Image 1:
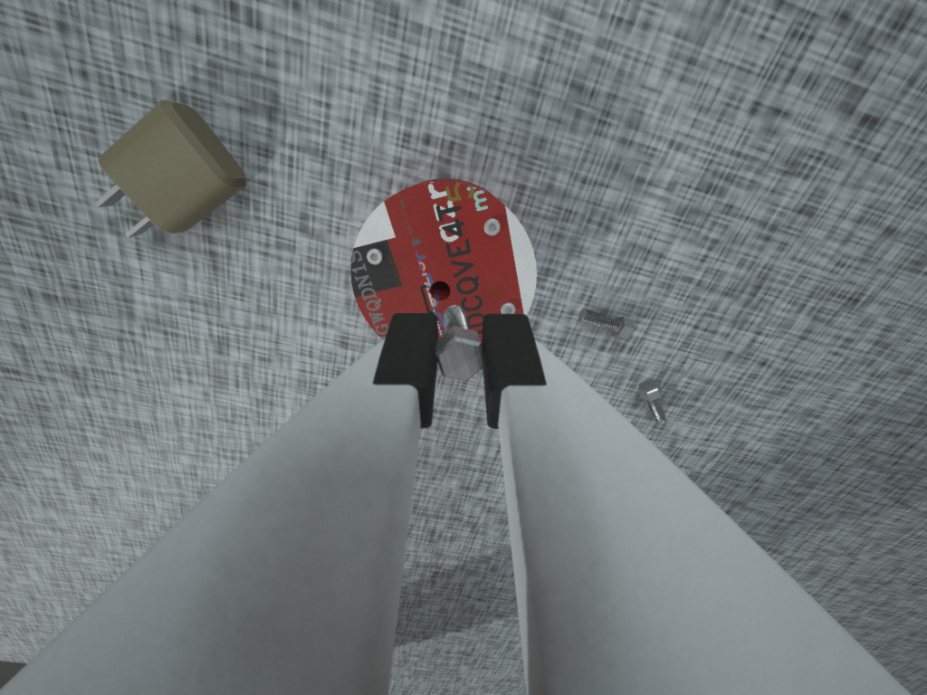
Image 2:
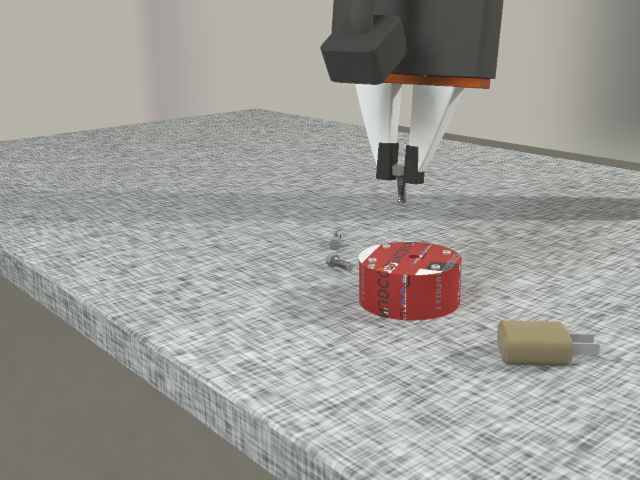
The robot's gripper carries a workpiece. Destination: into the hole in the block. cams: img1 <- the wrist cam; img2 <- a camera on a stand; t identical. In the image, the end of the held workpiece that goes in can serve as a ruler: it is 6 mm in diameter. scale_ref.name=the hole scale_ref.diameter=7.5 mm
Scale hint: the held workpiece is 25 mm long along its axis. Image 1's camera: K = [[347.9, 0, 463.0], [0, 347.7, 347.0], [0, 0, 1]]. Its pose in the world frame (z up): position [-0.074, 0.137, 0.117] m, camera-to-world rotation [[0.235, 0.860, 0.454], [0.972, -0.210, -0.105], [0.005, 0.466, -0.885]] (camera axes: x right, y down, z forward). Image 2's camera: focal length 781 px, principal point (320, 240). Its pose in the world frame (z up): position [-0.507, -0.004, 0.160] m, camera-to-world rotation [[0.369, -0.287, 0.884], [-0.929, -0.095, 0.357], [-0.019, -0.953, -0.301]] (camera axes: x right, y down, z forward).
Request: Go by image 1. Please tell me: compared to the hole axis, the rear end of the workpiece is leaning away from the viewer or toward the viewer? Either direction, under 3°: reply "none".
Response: none

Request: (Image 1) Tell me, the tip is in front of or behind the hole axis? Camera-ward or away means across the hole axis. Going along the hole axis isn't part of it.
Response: in front

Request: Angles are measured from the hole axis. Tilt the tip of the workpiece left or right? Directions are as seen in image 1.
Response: Right

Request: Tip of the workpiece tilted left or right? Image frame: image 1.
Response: Left

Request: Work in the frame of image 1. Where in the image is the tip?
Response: (454, 315)

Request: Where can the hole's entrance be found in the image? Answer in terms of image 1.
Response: (440, 291)

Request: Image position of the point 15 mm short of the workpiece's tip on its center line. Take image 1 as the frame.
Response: (458, 340)

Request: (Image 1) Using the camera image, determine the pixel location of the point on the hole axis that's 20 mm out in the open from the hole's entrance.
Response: (436, 311)

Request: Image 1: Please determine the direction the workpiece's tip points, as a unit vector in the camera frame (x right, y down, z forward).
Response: [-0.08, -0.46, 0.88]

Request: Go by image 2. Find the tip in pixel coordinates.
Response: (402, 202)

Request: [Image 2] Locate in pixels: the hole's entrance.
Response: (413, 256)

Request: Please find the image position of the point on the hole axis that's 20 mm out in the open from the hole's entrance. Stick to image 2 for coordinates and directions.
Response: (414, 227)

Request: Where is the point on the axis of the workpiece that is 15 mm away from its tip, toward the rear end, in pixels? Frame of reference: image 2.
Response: (401, 179)

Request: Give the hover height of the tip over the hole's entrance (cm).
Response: 3.67

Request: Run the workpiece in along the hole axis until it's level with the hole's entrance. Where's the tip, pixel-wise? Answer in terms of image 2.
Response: (401, 257)

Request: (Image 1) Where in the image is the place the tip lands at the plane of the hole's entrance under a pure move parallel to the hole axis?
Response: (456, 275)
